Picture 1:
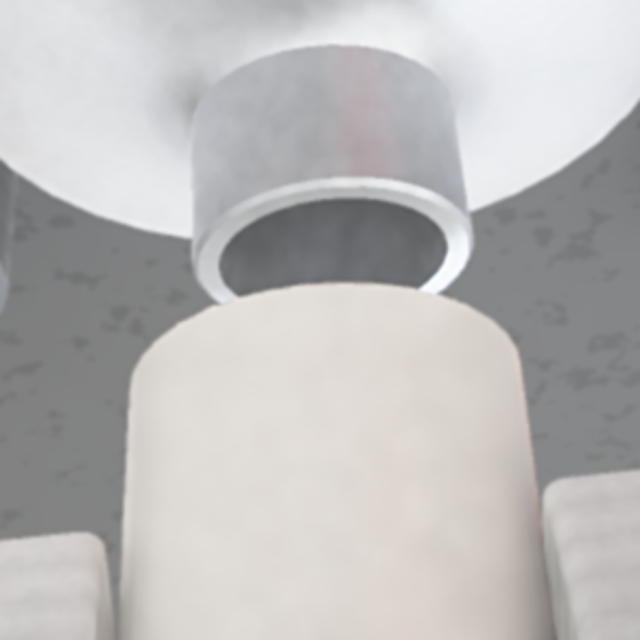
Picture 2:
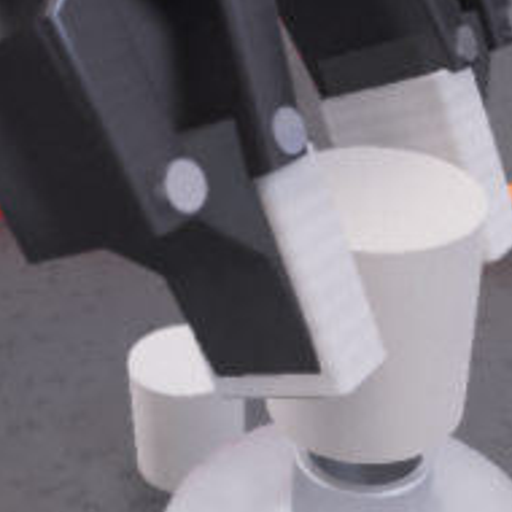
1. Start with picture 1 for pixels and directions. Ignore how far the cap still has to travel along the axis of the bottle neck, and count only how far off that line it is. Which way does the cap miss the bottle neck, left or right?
left
